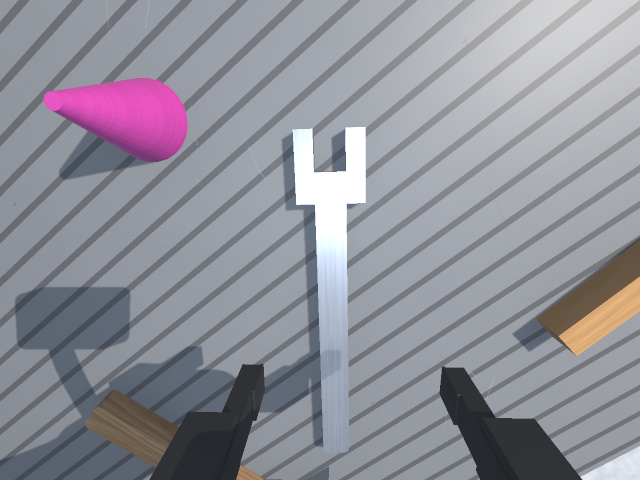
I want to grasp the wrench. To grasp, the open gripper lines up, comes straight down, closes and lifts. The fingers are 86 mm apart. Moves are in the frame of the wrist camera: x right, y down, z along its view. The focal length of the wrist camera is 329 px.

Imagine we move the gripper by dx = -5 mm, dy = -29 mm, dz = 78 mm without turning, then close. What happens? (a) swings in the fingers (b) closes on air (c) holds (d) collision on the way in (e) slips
c

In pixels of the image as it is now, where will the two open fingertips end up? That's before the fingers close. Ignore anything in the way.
(275, 292) and (393, 293)

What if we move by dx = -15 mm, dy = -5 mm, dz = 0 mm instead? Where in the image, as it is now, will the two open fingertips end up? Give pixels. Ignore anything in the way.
(233, 366) and (408, 369)

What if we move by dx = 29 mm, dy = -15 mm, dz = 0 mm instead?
(324, 346) and (501, 349)

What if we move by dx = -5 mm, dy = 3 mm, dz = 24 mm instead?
(263, 363) and (416, 366)

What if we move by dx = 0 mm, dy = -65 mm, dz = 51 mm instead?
(277, 244) and (411, 245)
